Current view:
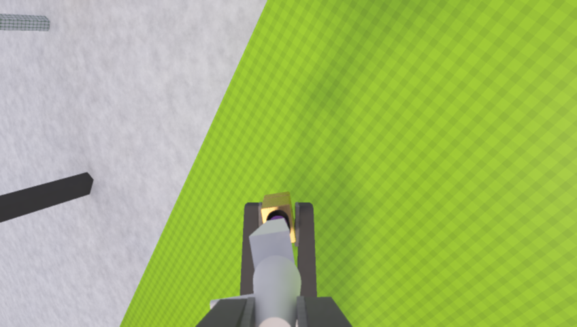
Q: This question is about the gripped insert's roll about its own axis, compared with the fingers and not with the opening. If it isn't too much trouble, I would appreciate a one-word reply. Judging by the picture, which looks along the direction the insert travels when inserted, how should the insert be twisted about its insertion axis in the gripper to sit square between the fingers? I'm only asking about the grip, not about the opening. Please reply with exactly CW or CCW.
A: CW
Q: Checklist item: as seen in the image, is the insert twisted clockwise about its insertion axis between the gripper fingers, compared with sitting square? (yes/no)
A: No
